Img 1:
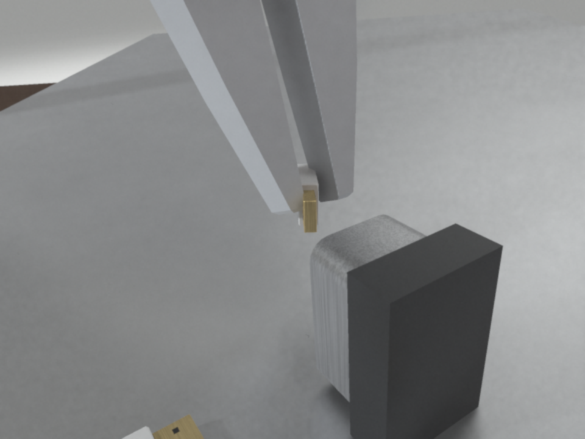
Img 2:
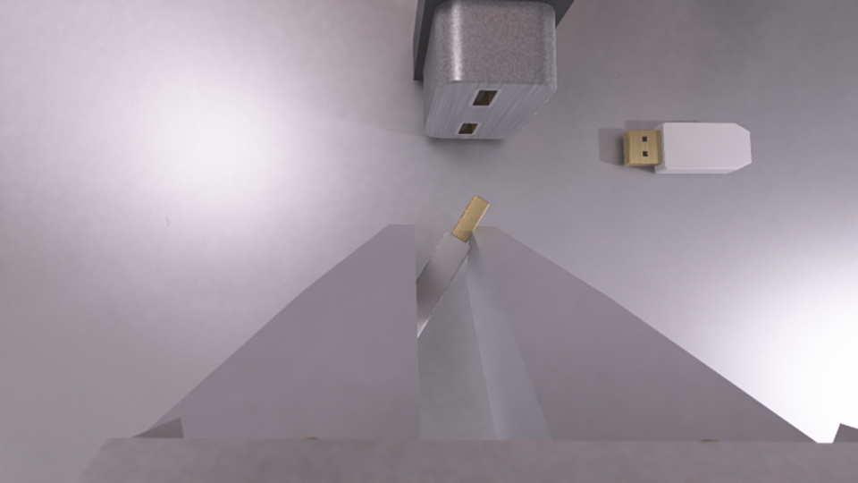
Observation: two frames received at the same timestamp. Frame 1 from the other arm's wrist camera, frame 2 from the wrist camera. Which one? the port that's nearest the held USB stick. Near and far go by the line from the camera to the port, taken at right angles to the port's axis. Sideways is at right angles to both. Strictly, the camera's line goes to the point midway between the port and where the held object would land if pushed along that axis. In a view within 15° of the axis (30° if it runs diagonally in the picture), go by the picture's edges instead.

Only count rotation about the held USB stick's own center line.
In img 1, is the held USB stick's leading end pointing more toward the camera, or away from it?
Toward
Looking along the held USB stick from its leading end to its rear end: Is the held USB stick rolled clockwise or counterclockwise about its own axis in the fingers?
Clockwise
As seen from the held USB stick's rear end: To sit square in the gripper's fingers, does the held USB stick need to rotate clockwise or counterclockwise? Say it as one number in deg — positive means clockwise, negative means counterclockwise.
+3
